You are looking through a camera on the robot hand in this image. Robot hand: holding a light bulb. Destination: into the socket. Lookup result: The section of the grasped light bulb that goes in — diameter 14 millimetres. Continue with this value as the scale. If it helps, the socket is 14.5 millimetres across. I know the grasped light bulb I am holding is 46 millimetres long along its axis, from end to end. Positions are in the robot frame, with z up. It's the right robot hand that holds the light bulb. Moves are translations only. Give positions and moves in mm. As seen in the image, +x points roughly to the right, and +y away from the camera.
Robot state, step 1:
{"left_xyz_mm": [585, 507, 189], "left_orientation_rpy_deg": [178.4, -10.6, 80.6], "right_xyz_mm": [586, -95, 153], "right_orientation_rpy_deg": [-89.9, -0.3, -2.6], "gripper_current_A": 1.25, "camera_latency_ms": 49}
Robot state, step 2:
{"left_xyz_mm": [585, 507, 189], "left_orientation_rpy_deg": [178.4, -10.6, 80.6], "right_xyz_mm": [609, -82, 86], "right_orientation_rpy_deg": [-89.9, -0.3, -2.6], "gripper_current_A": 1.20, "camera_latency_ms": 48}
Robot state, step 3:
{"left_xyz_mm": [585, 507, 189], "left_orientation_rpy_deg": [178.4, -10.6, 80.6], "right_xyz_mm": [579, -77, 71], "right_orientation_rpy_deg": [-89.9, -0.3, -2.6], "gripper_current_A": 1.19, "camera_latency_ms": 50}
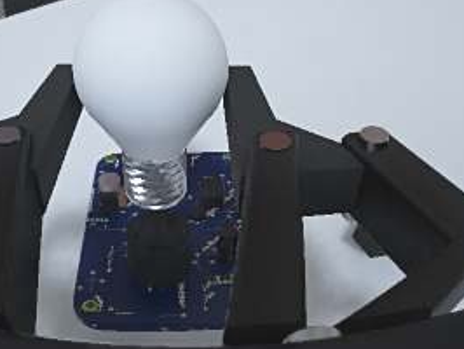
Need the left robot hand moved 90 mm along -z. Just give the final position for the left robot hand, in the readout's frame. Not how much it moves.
[585, 507, 99]
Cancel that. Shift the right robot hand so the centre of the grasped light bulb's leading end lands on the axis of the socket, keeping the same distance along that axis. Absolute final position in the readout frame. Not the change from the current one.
[579, -65, 71]
